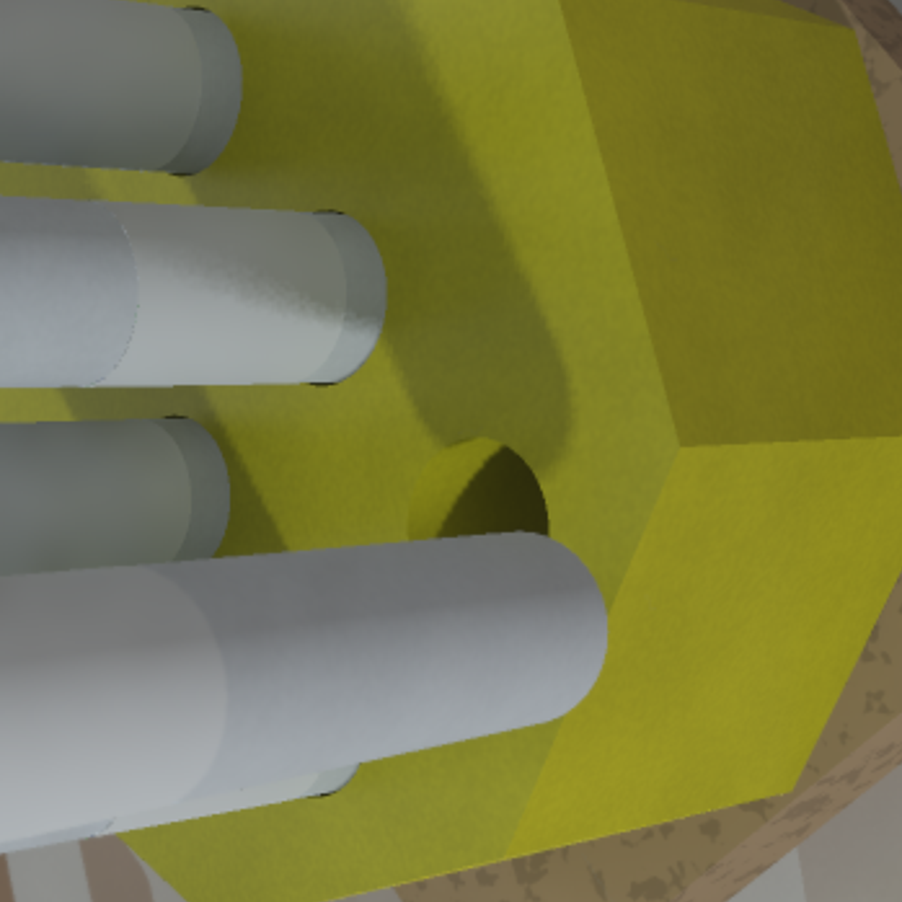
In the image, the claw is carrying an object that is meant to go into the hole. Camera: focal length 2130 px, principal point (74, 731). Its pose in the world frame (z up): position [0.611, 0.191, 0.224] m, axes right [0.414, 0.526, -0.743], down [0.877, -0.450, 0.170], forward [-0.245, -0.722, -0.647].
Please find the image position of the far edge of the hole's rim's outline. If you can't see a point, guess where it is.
(407, 538)

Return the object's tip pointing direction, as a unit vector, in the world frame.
[0.00, -0.13, -0.99]

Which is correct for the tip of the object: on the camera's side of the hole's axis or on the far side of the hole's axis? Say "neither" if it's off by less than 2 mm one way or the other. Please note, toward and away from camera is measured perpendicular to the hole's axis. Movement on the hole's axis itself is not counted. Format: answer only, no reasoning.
Camera's side

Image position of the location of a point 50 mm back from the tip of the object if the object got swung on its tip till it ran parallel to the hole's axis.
(76, 685)

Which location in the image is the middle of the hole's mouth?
(475, 529)

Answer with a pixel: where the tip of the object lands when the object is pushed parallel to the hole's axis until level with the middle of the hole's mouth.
(609, 617)

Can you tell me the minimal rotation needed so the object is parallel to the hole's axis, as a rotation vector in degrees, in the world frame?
[8, -4, 1]

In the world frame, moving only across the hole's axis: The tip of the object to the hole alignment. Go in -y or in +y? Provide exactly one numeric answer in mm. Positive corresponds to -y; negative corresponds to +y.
9.0

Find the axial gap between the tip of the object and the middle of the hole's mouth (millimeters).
11.6 mm

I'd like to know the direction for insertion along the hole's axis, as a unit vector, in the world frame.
[0.07, 0.01, -1.00]

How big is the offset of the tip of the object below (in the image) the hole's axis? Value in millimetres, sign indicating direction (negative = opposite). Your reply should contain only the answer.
9.3

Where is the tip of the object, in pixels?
(525, 627)

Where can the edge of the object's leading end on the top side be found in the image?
(517, 541)

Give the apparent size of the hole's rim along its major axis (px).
183 px

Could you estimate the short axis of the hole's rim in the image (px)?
141 px

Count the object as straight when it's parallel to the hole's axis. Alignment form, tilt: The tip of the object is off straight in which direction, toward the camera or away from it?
The tip is off straight by 9° away from the camera.

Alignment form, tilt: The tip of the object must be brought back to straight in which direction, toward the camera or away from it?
The tip must be brought back 9° toward the camera.

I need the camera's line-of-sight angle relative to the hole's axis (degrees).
40 deg

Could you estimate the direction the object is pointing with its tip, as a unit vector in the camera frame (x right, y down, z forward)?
[0.67, -0.11, 0.74]
